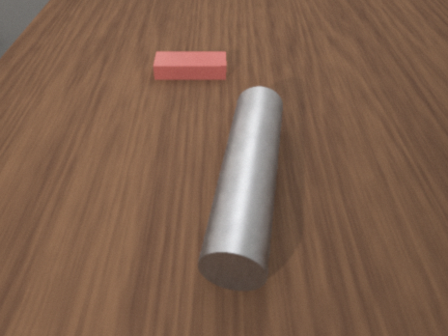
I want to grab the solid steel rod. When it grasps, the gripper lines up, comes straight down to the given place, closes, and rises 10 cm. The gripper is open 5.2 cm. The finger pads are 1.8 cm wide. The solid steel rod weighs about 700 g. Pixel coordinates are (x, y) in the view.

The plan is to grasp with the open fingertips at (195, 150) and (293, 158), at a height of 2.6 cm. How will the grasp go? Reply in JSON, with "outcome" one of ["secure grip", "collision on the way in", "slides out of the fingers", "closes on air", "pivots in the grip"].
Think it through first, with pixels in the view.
Way in: clear.
The fingers overlap it by 0.4 cm from their tips.
They meet a corner or a slope.
That's too steep for friction to hold.
Answer: {"outcome": "slides out of the fingers"}
